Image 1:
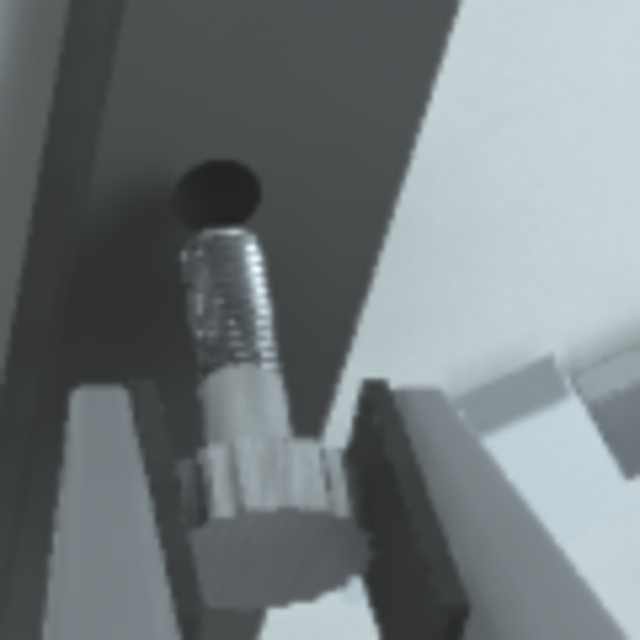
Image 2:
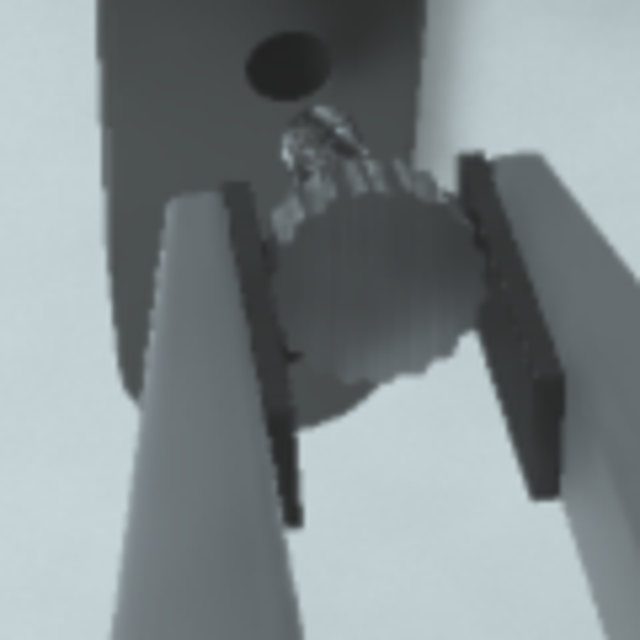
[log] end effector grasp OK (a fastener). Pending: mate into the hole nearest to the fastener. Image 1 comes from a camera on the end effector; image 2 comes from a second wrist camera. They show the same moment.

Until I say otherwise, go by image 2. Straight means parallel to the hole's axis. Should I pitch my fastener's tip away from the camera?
No.
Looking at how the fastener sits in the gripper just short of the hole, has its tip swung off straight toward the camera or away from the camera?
Its tip has swung 16° away from the camera.
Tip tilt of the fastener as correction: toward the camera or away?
As correction, the tip should be tilted 16° toward the camera.
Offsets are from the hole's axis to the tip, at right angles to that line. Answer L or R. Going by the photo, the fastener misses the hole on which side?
R
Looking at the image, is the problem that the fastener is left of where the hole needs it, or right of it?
It's right of it.
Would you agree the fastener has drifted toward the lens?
No
